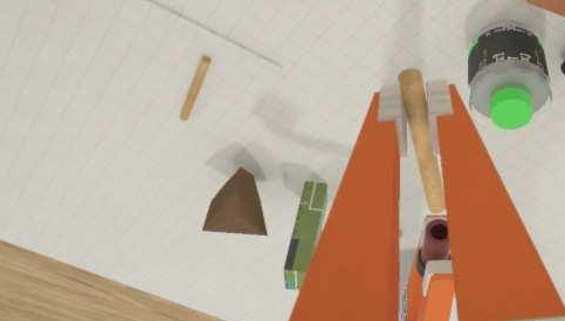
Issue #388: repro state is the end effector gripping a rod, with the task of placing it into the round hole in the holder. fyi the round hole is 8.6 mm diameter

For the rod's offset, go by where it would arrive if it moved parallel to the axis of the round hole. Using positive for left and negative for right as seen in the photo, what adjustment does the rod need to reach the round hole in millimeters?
-4 mm
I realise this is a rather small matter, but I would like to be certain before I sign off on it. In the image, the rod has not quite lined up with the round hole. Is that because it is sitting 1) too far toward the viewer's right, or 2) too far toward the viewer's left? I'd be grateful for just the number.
2
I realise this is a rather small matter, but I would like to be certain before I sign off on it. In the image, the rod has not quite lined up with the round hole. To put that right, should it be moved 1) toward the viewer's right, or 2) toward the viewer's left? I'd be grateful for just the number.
1
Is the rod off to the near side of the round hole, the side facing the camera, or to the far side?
near
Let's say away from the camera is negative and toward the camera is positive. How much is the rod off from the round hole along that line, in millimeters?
+5 mm
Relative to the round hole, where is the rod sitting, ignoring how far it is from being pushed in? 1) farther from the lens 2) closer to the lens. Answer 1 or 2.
2
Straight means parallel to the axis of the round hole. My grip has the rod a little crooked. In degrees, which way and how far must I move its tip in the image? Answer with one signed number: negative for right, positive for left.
12°
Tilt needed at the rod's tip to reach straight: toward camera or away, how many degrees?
Toward, 4°
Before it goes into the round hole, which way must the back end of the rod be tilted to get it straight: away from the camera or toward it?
The back end must be tilted 4° away from the camera.
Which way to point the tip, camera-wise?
Toward the camera.
